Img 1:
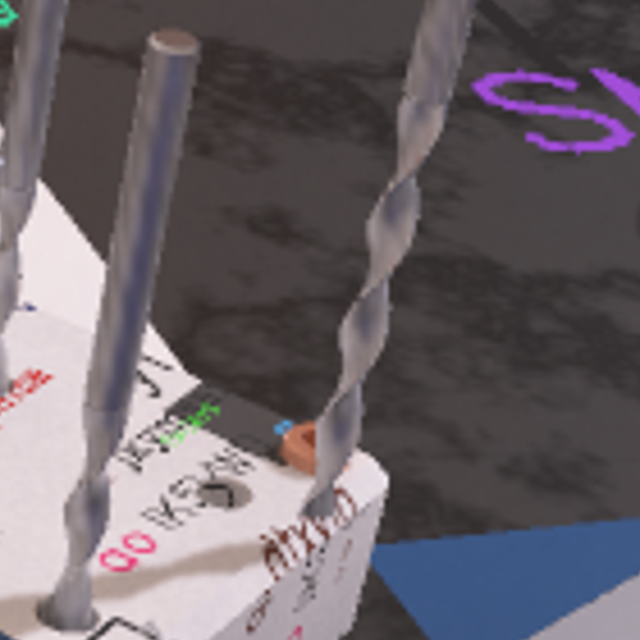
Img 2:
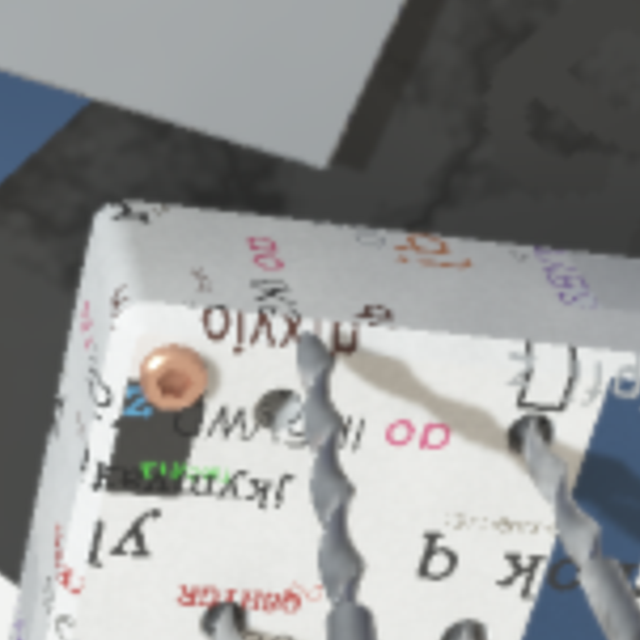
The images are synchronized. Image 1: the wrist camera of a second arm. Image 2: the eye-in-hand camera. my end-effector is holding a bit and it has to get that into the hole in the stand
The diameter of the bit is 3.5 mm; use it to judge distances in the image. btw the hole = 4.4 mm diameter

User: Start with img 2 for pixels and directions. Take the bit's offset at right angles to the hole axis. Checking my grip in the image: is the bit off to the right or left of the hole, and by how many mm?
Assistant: Right, 5 mm
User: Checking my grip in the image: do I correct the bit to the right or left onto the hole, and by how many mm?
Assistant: Left, 5 mm
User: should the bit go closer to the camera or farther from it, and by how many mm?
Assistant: farther from the camera, 7 mm
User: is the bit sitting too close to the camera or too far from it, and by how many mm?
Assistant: too close to the camera, 7 mm
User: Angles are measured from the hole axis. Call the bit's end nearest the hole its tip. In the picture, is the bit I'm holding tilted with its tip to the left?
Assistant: No
